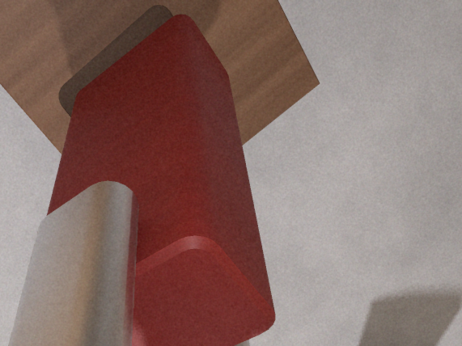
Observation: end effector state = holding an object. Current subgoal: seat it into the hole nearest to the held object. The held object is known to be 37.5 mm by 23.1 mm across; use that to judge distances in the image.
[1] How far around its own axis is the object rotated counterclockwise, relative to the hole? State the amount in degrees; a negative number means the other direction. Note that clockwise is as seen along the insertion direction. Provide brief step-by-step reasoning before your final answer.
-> Across its leading end, its midline runs from [101, 126] to [206, 48]
Matched to the hole, that would run from [99, 124] to [207, 50]
So it's rolled about 2° counterclockwise
=> 2
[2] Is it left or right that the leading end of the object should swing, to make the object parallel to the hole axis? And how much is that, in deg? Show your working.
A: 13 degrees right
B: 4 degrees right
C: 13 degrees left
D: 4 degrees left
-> Leading end at [150, 89]
50 mm back along its center line: [147, 197]
If it were straight, that would be at [208, 136]
The difference has a component of 55.2 px left
At about 4.91 px/mm, that's 55.2 / 4.91 = 11.2 mm
Its tail end leans asin(11.2 / 50) = 13° that way, so its leading end points right
=> C
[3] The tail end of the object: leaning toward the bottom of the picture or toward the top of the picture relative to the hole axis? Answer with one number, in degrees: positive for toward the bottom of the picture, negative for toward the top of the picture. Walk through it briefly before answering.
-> Leading end at [150, 89]
50 mm back along its center line: [147, 197]
If it were straight, that would be at [208, 136]
The difference has a component of 61.9 px toward the bottom of the picture
At about 5.0 px/mm, that's 61.9 / 5.0 = 12.4 mm
Its tail end leans asin(12.4 / 50) = 14° that way, so its leading end points toward the top of the picture
=> 14
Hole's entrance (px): [131, 83]
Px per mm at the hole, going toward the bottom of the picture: 3.8
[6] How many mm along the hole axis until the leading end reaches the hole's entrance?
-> Unclear from nearly end-on: probably 0 to 15 mm. A side view would help.
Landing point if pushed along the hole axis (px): [144, 84]
